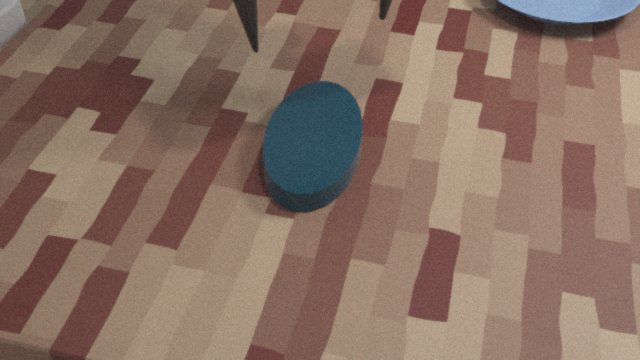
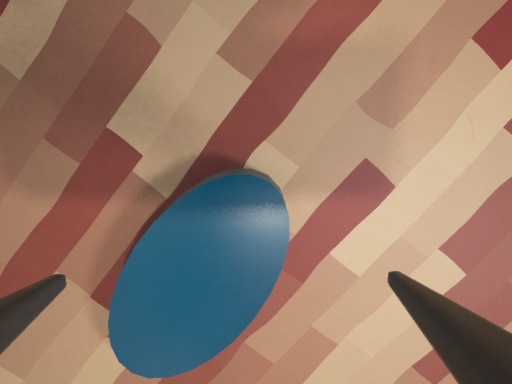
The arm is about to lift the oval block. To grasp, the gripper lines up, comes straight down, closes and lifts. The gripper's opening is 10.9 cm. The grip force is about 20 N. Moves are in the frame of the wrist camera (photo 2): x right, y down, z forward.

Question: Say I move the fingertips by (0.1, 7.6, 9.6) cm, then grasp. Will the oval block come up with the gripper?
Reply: No.

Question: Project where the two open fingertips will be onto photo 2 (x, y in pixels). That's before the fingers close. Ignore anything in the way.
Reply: (157, 358) and (328, 357)

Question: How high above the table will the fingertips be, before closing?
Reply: 0.9 cm

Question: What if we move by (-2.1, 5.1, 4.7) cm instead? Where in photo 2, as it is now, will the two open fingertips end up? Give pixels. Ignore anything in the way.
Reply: (80, 358) and (305, 356)

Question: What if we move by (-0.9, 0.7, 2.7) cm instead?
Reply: (81, 278) and (338, 276)

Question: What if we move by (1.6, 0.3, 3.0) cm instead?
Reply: (144, 268) and (396, 266)
